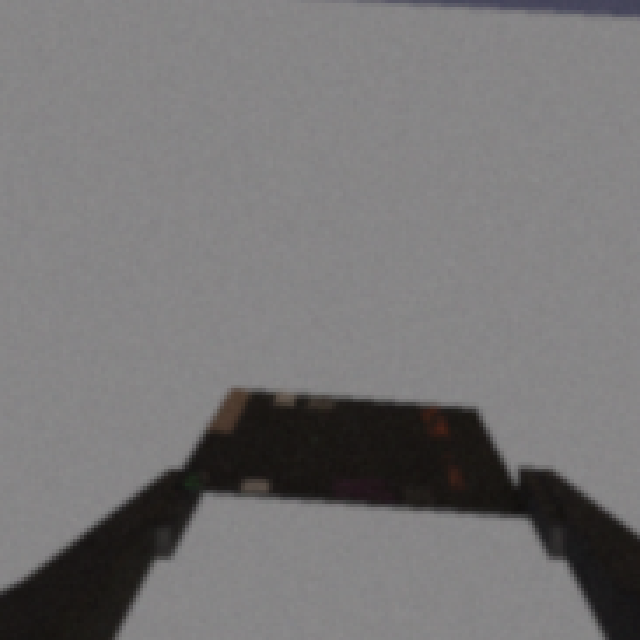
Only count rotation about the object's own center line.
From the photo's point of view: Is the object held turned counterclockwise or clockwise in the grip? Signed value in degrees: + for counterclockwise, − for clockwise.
-5
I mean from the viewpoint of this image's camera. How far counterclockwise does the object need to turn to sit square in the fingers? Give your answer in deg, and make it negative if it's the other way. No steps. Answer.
5
